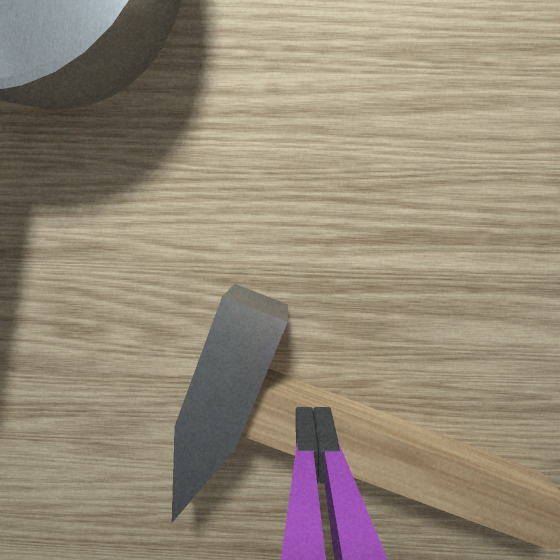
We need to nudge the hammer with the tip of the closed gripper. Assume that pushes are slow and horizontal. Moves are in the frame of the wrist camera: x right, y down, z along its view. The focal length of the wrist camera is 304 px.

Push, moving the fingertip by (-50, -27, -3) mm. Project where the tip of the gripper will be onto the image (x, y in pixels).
(204, 364)

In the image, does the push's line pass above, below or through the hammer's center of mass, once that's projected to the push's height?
Above it

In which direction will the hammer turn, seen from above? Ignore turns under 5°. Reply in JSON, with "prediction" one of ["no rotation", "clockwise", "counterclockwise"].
{"prediction": "counterclockwise"}
